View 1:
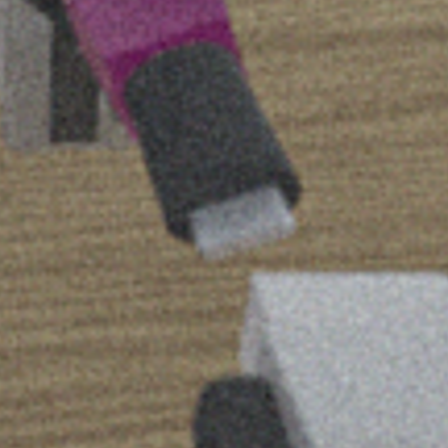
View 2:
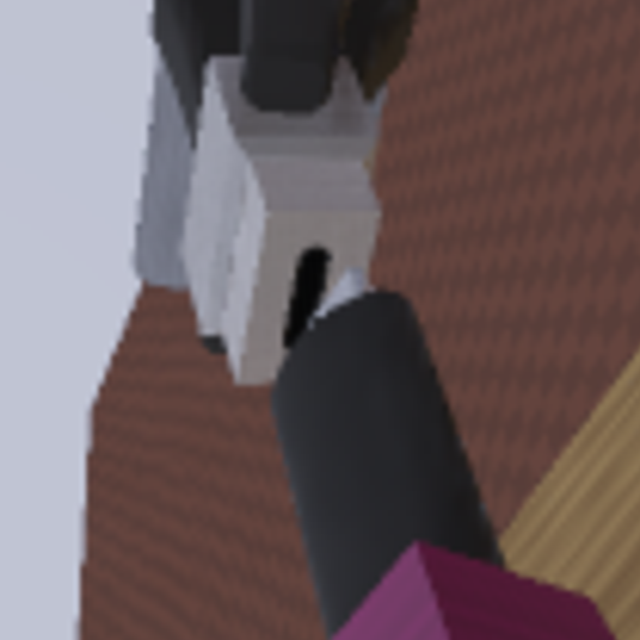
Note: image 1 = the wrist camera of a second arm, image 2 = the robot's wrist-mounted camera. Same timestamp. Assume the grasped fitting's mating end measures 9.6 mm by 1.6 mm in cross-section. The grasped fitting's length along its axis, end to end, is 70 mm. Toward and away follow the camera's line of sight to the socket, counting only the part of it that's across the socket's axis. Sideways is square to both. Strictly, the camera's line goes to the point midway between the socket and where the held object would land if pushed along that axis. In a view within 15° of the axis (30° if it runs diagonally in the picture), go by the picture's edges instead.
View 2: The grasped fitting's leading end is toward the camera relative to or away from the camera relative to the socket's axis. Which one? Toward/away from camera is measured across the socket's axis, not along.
toward
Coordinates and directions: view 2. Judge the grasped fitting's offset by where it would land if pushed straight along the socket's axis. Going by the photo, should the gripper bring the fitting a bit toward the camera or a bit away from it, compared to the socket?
A bit away from the camera, 6.1 mm.
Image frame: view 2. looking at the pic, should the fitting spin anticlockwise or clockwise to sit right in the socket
anticlockwise
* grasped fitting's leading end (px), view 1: (247, 242)
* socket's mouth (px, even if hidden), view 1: (340, 317)
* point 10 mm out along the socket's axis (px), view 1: (309, 255)
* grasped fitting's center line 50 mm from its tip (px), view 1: (159, 31)
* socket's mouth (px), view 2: (306, 301)
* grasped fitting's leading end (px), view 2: (326, 313)
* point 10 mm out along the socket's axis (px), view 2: (329, 375)
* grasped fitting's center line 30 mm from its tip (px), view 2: (408, 589)
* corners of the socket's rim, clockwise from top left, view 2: (302, 249), (330, 249), (309, 350), (282, 350)
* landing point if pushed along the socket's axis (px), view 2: (302, 238)
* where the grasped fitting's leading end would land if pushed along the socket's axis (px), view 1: (275, 305)
